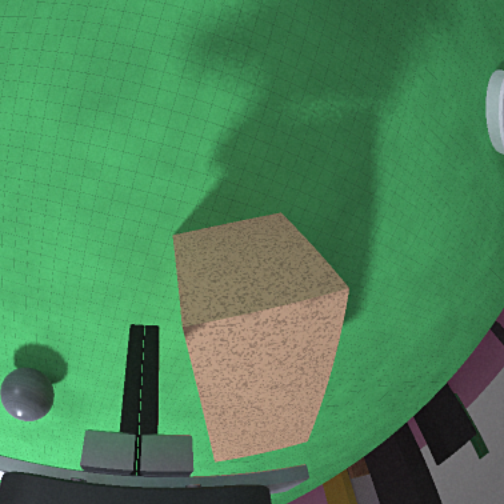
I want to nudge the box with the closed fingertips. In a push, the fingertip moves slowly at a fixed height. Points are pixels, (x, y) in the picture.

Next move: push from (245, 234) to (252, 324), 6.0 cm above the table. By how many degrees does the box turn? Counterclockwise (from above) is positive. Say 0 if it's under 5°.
0
